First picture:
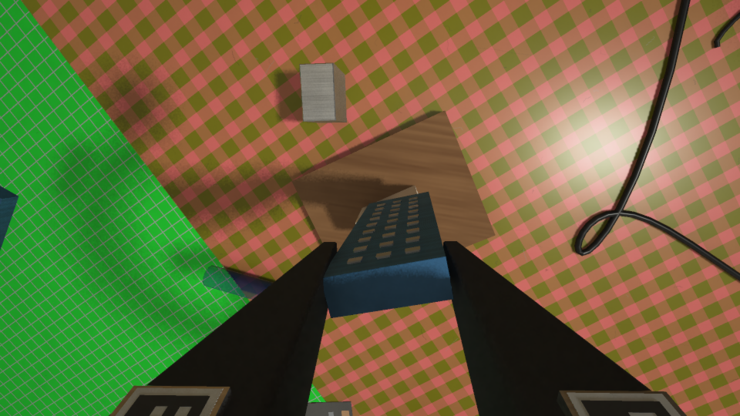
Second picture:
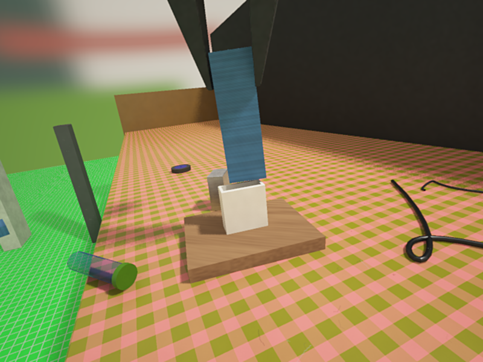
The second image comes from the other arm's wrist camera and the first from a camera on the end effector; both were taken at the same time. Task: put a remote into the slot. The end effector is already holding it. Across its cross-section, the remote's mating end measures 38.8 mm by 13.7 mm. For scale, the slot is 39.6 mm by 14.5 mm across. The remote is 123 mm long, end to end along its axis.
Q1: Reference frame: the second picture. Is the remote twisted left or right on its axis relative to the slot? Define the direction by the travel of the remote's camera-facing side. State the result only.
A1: Left
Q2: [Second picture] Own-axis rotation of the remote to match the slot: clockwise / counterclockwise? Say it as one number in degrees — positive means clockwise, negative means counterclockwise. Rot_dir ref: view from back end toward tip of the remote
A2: -12
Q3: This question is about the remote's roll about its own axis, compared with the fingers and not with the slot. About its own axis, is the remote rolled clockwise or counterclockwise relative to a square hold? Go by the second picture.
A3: Counterclockwise
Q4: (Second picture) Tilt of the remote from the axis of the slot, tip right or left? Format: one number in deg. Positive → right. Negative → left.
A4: 2
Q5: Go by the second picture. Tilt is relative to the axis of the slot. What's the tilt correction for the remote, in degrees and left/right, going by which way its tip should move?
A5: 2° left
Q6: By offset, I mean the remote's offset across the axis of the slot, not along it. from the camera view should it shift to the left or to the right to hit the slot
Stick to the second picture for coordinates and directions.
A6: to the left
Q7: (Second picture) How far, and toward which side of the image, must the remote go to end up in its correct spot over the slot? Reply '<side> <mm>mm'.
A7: left 7.6mm
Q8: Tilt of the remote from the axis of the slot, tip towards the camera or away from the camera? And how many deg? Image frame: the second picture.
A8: 1° towards
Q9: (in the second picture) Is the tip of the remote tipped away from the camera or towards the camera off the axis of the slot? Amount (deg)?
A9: 1° towards
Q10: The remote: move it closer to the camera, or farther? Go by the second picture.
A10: Closer
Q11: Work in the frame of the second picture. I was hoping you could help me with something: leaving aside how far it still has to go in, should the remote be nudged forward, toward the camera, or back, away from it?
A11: forward
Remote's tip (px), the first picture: (400, 207)
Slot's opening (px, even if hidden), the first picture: (392, 223)
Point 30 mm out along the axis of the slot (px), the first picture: (391, 236)
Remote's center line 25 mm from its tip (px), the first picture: (399, 216)
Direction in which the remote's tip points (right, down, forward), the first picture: [0.11, -0.20, 0.97]
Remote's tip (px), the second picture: (247, 178)
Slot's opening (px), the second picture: (241, 185)
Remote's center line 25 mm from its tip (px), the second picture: (244, 156)
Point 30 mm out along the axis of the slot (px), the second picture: (237, 157)
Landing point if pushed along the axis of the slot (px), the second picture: (247, 181)
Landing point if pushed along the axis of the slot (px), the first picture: (400, 206)
